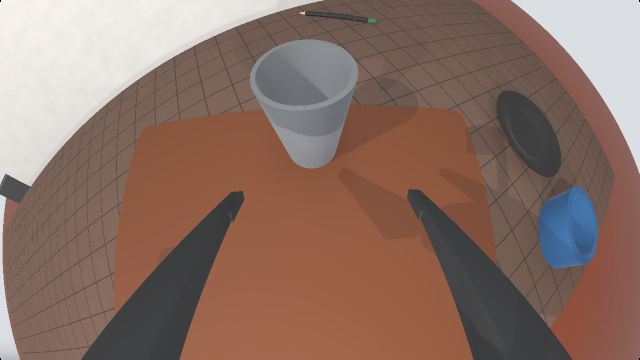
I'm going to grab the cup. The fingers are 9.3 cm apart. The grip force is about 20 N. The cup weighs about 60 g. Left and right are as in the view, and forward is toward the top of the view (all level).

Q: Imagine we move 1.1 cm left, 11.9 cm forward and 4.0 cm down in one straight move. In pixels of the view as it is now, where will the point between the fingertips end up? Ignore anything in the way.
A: (313, 86)

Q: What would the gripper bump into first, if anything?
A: Nothing
